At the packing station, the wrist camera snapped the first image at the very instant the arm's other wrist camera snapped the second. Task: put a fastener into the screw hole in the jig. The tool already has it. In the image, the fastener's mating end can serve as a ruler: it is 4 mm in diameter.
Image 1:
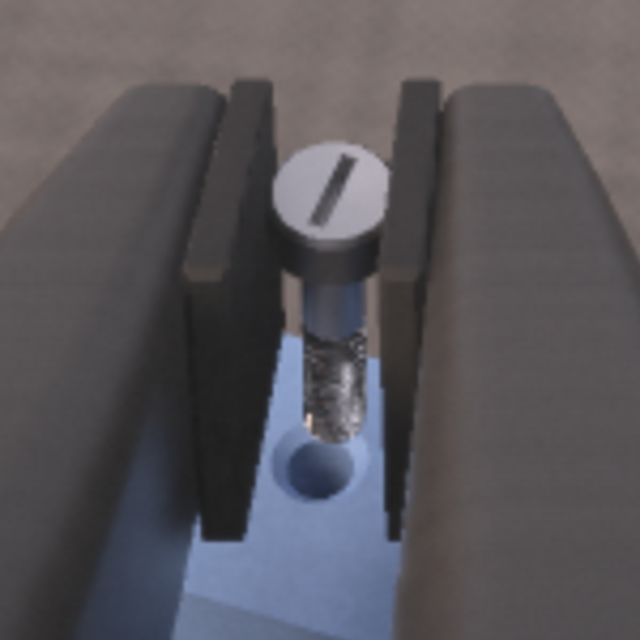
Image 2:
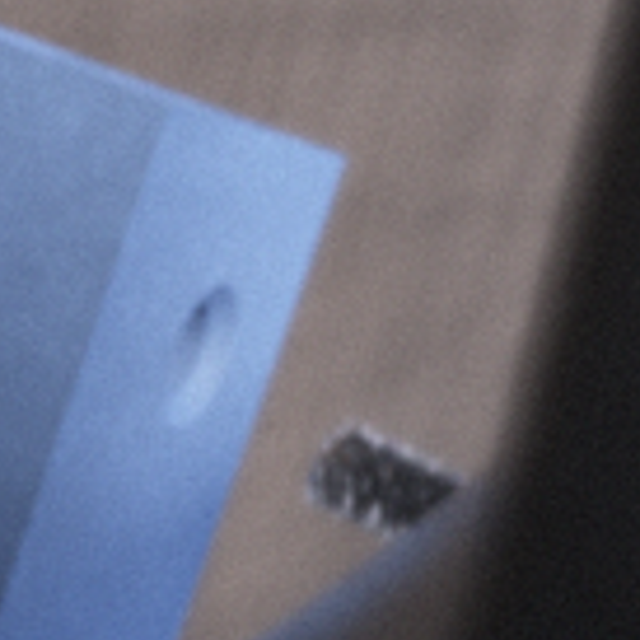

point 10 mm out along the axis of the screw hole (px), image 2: (411, 441)
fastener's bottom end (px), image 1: (334, 417)
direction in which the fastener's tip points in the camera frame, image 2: [-0.88, -0.42, 0.22]
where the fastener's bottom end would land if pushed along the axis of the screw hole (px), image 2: (174, 399)
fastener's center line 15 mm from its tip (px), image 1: (333, 275)
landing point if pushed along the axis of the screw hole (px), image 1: (339, 484)
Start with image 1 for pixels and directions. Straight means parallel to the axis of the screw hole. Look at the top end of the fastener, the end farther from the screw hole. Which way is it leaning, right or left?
Right
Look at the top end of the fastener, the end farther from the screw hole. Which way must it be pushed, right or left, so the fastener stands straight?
Left
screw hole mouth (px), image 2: (201, 357)
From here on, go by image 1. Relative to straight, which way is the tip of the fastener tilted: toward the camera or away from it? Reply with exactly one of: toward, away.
away
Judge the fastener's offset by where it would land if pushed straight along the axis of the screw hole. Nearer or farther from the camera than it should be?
nearer
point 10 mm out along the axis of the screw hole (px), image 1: (311, 368)
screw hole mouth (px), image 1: (319, 460)
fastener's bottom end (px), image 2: (330, 462)
